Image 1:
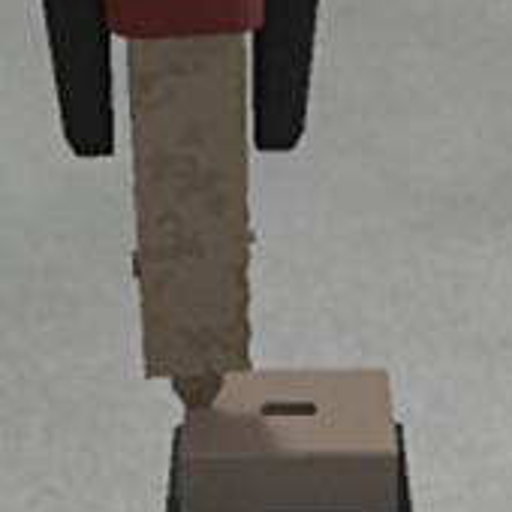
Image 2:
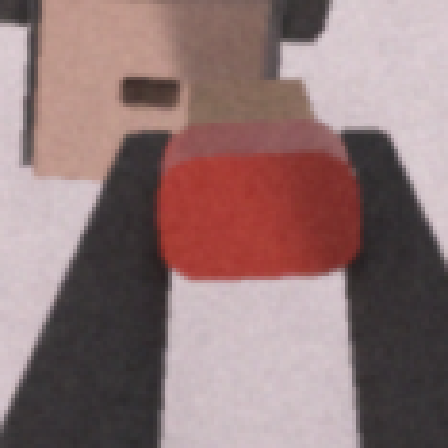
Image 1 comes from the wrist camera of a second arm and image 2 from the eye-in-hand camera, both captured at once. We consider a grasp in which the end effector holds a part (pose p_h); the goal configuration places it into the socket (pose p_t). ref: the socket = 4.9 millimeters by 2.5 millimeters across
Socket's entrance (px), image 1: [288, 408]
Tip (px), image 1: [198, 404]
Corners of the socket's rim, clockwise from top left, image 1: [260, 402], [316, 401], [316, 414], [260, 415]
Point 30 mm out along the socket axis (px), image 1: [286, 86]
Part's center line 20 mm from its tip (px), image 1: [191, 216]
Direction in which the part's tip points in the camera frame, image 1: [-0.02, 0.83, 0.55]
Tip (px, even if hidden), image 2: [246, 106]
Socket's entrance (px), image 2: [150, 92]
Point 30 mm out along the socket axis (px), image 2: [135, 227]
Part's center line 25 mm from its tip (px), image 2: [251, 148]
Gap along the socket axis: 0.3 mm
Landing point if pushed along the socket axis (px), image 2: [246, 104]
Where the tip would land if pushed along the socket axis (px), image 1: [198, 406]
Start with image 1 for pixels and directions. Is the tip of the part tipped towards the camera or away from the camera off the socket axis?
Away
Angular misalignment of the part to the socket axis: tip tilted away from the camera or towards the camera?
Away
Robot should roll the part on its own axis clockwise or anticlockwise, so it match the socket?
clockwise
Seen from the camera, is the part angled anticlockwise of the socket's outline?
Yes
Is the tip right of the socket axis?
No
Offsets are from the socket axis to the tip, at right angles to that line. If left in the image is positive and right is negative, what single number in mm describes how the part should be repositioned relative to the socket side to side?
-8.0 mm
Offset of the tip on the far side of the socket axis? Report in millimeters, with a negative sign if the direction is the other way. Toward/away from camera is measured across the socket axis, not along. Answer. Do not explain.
0.7
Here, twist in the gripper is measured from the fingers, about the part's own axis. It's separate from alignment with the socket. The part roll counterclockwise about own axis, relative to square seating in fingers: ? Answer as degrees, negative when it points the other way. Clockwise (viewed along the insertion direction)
2
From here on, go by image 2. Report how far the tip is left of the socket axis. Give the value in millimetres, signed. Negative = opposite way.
-8.0
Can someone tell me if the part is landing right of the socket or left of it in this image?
It's landing right of it.
